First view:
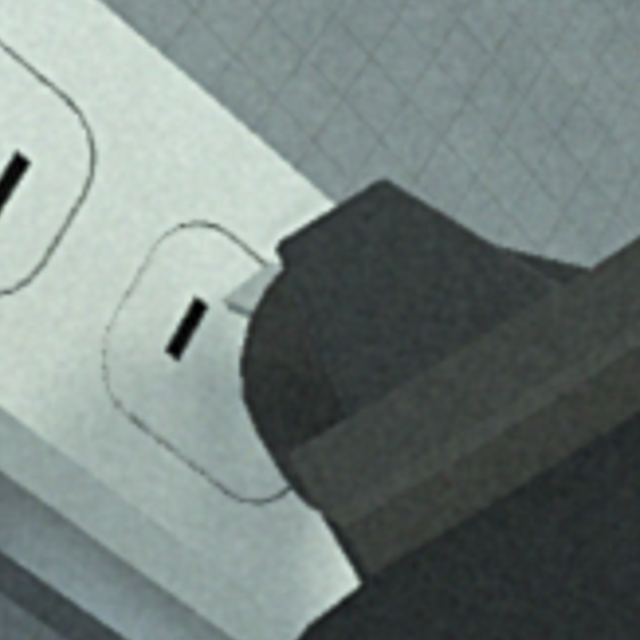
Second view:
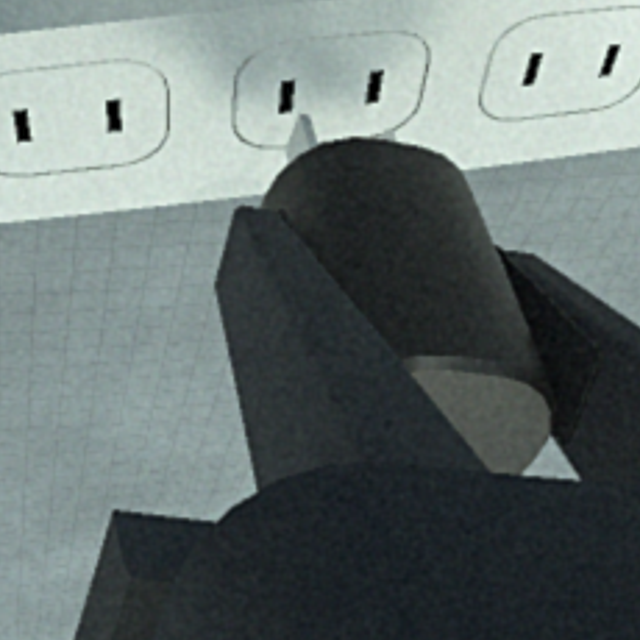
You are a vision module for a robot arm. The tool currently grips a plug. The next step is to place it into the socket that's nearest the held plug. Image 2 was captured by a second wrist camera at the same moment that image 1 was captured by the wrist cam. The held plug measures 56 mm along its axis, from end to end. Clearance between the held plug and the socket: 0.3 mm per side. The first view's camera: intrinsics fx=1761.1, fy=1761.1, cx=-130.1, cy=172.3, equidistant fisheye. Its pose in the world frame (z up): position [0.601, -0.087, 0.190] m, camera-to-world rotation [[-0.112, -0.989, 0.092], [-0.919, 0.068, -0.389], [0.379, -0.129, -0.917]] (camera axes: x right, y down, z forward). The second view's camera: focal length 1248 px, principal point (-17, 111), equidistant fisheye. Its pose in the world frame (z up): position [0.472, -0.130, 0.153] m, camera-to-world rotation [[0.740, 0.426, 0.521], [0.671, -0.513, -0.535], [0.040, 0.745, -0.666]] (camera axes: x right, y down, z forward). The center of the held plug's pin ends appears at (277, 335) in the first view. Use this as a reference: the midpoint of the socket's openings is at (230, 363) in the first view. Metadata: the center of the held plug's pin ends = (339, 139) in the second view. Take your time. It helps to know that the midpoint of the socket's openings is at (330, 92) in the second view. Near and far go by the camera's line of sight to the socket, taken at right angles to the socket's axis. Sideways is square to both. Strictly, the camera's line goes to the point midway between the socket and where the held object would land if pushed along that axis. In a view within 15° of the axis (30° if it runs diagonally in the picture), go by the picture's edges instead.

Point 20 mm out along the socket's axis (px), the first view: (351, 355)
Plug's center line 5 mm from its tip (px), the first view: (302, 345)
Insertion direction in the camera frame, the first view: [-0.38, 0.13, 0.92]
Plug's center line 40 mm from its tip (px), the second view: (401, 342)
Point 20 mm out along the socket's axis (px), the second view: (364, 206)
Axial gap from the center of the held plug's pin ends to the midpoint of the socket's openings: 6.0 mm
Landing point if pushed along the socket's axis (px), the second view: (329, 106)
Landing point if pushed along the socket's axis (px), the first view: (243, 338)
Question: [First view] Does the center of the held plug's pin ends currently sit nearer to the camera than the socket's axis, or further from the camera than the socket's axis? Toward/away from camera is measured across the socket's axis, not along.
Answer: Further
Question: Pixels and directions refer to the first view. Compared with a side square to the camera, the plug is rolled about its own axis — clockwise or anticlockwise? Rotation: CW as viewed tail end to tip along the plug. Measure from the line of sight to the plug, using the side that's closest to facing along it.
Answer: Clockwise
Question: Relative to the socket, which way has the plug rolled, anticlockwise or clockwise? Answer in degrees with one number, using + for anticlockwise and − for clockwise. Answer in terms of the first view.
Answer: -17
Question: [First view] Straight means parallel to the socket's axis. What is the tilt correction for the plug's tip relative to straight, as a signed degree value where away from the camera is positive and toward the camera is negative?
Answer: -7°
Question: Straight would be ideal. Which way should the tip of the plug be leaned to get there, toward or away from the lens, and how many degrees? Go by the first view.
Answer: Toward the lens, 7°
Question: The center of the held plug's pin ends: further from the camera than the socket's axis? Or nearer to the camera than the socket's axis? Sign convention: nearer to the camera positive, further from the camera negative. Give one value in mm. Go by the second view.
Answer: -3.0
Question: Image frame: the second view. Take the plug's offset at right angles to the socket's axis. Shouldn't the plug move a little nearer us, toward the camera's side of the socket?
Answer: Yes
